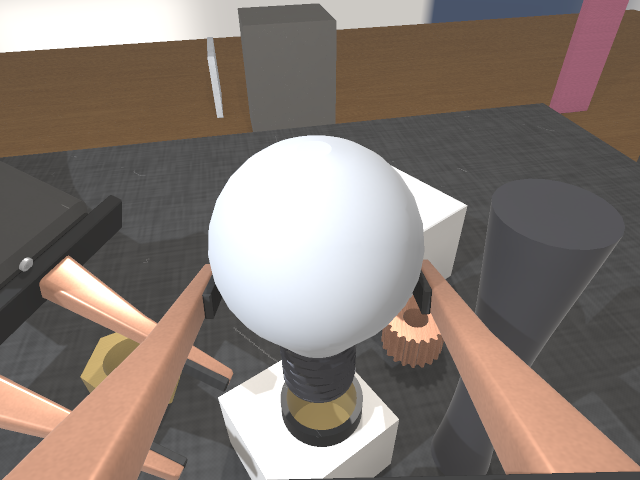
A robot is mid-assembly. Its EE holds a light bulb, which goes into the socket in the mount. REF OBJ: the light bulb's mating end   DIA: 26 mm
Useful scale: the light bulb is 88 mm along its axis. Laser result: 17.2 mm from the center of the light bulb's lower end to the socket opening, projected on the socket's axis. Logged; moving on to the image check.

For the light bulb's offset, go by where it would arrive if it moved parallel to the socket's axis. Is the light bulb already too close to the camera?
Yes
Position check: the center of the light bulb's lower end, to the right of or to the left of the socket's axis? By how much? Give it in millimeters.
0.8 mm left
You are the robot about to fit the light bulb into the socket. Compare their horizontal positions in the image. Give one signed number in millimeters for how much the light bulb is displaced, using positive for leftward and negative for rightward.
+0.8 mm
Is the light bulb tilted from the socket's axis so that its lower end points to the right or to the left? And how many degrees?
0.0°
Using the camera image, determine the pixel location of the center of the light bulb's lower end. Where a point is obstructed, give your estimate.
[318, 371]
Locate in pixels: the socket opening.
[321, 395]
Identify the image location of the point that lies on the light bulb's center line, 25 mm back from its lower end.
[317, 325]
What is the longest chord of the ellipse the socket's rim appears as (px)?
70
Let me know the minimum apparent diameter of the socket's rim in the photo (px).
64
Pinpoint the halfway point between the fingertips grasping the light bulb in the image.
[316, 271]
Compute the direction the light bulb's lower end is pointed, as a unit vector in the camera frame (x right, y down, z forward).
[0.01, 0.78, 0.62]
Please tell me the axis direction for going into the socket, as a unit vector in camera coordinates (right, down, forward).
[0.01, 0.78, 0.62]
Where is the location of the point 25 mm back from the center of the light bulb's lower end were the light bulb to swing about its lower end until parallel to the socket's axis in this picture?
[317, 325]
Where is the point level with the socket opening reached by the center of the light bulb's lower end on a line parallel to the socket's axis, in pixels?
[319, 398]
